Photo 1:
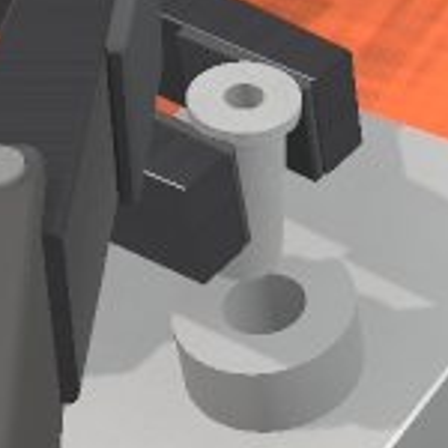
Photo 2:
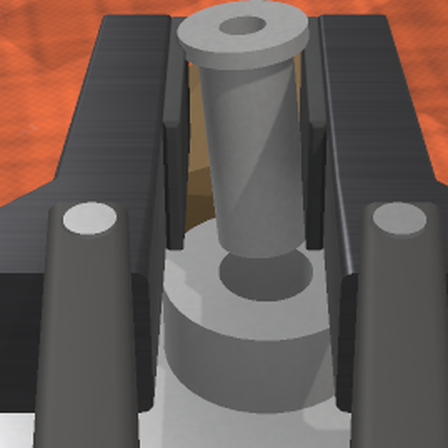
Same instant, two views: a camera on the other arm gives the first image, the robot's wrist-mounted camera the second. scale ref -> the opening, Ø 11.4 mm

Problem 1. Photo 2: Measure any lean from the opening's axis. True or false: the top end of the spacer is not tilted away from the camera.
False

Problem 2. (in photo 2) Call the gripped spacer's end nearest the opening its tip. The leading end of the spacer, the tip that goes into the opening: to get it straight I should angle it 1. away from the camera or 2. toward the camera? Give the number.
1

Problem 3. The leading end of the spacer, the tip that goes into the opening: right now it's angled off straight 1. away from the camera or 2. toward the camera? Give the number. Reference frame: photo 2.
2

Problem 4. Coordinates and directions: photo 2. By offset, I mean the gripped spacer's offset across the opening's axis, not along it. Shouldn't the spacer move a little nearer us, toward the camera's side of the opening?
No

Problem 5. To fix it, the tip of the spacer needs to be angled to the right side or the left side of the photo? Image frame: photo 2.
It needs to be angled to the left side.

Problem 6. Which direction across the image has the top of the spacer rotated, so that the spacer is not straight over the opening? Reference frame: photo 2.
Left
